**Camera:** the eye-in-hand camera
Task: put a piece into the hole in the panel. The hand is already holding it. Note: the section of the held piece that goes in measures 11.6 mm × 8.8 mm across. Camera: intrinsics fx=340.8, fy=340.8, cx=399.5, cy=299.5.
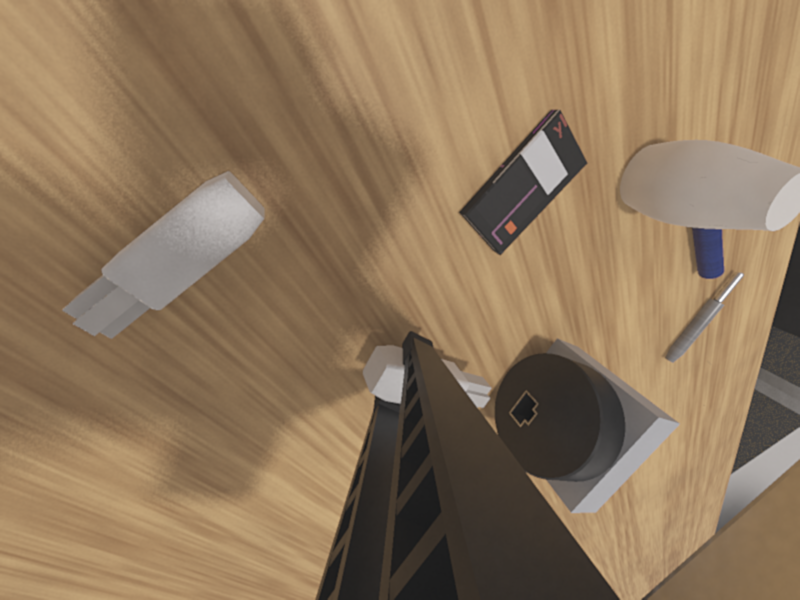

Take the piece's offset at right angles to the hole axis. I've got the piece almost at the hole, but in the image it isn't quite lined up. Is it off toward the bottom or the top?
top

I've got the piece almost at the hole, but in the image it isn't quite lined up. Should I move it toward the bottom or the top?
bottom

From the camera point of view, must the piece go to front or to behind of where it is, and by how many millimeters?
To front, 3.0 mm
